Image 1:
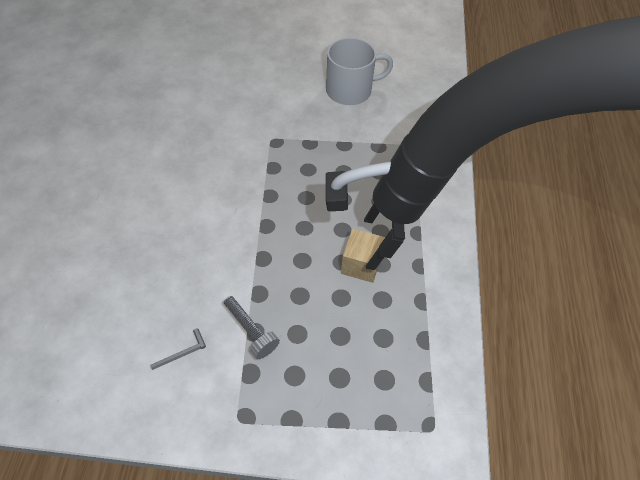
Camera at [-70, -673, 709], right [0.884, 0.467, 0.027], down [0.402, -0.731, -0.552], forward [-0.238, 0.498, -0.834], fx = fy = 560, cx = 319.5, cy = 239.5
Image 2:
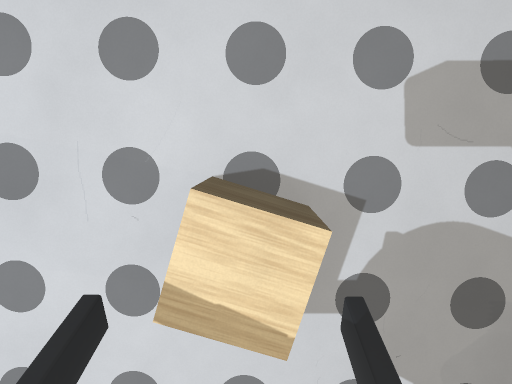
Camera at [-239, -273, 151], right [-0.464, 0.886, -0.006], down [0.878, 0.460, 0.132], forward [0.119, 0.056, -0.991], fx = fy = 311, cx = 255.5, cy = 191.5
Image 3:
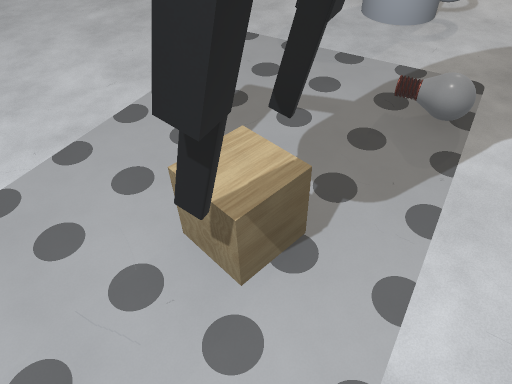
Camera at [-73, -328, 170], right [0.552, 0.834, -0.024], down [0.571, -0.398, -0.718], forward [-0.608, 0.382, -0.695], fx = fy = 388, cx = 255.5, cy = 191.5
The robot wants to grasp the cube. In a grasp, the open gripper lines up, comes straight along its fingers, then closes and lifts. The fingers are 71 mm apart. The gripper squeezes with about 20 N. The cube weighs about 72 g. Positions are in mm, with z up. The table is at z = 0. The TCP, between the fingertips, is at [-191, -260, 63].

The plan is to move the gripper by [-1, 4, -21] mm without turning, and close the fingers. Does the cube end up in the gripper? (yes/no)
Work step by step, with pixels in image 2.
Open fingertips: [144, 283] and [336, 284]
Their height above the table: 42 mm
Way in: clear.
The fingers overlap it by 10 mm from their tips.
Width at the pads: 54 mm
Once gripped, the pads press on it about 15° from head-on.
Weight: about 72 g
Center of mass: [243, 254]
The pads can hold that.
Answer: yes

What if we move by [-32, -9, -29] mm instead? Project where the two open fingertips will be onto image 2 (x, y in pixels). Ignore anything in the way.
[155, 190] and [342, 191]

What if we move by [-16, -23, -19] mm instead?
[89, 217] and [292, 219]
